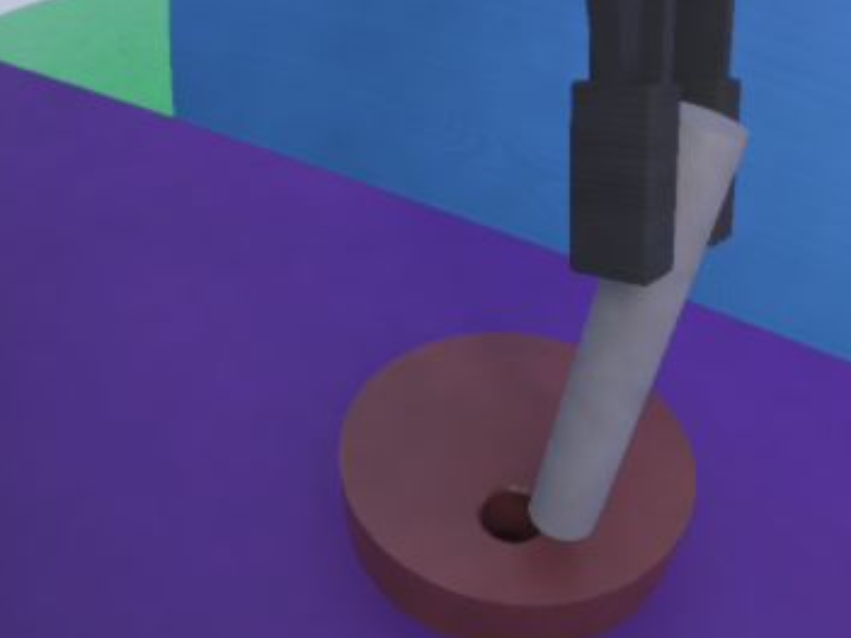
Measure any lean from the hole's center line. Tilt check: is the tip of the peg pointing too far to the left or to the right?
left
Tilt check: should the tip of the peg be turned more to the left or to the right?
right
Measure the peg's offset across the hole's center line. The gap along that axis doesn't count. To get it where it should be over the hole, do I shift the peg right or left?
left
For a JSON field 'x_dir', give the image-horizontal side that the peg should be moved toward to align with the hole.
left
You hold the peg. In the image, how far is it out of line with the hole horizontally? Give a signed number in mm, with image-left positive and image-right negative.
-11.3 mm
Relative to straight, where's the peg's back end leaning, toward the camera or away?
It's leaning away from the camera.
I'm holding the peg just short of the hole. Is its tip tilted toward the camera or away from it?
Toward the camera.
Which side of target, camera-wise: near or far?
Near.
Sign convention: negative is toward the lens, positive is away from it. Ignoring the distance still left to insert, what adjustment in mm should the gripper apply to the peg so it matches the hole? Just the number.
5.1
